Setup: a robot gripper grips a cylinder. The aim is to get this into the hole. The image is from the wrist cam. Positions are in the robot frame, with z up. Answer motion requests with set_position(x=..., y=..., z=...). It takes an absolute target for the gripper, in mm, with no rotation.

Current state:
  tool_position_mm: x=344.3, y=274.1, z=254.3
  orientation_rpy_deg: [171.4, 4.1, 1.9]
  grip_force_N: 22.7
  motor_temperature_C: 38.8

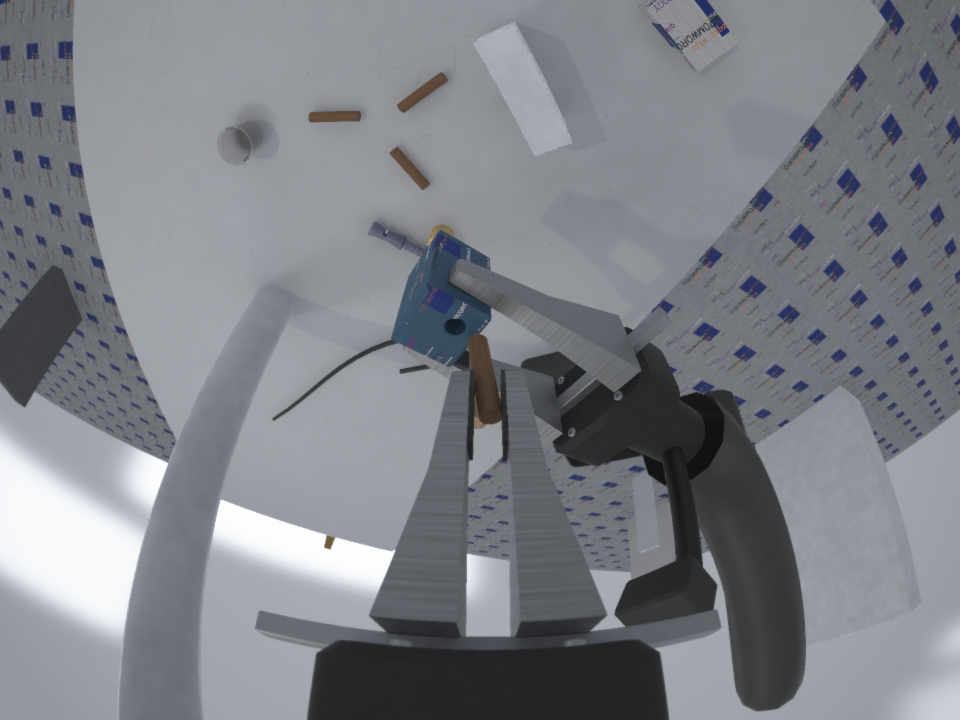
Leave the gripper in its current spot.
set_position(x=344.3, y=274.1, z=254.3)
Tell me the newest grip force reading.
22.7 N
